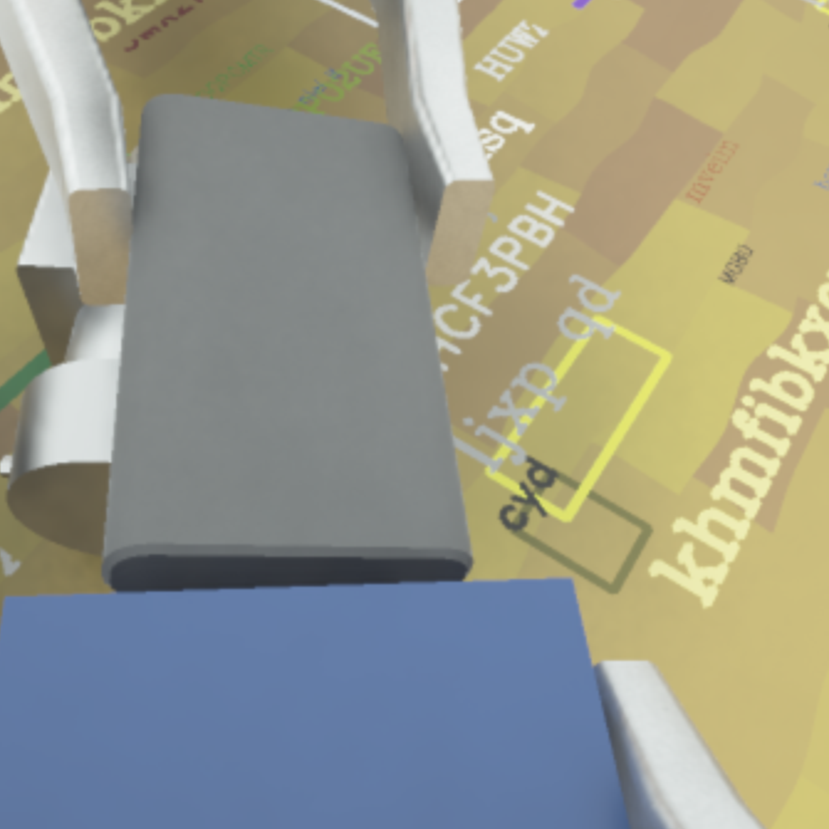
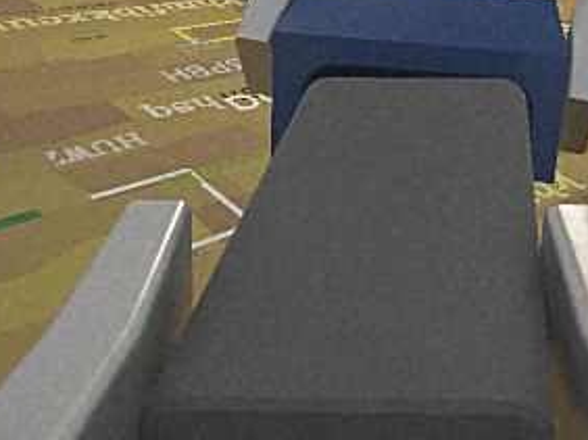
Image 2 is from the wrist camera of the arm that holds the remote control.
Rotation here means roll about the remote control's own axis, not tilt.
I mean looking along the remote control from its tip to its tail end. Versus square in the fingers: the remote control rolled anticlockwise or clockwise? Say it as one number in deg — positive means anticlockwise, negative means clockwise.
-5

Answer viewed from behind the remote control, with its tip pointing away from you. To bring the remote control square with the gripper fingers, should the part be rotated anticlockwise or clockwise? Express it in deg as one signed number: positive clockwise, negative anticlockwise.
+5

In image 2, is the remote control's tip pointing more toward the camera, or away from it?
away
